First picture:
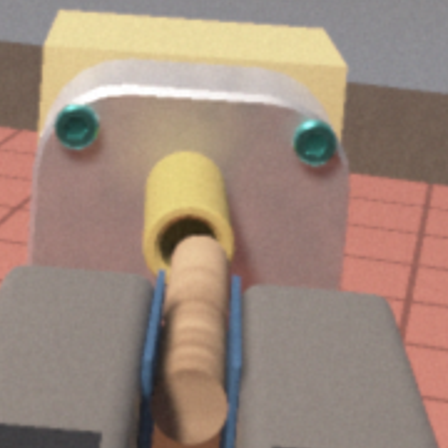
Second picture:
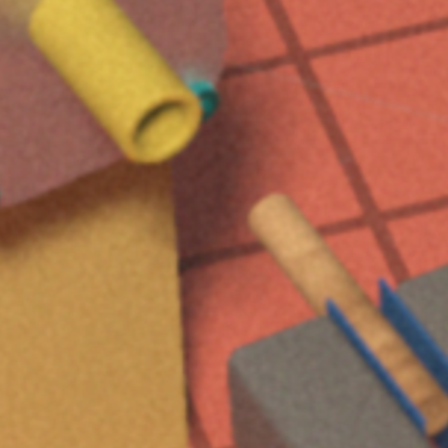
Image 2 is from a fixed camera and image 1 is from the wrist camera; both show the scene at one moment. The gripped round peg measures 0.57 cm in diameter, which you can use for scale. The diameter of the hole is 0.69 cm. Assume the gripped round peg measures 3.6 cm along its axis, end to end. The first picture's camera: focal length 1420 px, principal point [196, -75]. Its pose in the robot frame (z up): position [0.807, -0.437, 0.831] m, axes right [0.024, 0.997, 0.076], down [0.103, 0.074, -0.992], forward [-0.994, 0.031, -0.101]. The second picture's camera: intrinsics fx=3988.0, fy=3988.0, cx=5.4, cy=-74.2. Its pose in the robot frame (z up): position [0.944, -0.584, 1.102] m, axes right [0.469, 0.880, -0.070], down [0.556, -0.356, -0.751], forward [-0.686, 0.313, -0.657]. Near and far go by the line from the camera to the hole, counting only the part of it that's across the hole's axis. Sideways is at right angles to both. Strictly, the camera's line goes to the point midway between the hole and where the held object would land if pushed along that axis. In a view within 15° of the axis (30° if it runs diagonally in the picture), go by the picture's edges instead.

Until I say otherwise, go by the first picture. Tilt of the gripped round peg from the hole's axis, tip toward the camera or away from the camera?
away
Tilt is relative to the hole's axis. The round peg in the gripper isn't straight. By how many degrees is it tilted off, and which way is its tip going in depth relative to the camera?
3°, tip away from the camera
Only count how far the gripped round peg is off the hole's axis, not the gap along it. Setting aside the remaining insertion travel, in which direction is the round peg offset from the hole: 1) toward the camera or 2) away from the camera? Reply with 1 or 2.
1
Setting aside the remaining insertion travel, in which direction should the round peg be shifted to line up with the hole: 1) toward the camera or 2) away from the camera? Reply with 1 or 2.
2
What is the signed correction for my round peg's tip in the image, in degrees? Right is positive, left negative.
-3°
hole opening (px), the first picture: [188, 248]
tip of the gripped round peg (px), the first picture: [200, 264]
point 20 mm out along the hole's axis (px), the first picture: [192, 312]
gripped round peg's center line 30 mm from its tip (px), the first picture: [191, 377]
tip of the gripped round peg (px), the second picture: [270, 214]
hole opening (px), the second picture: [163, 128]
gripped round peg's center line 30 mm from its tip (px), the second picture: [402, 382]
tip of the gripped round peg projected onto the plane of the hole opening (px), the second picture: [161, 86]
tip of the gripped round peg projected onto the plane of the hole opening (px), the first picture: [194, 192]
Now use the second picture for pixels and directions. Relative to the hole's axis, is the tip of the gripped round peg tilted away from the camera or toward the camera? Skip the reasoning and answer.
away
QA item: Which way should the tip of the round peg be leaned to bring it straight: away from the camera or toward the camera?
The tip should be leaned 3° toward the camera.
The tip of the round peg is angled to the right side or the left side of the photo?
It is angled to the right side.
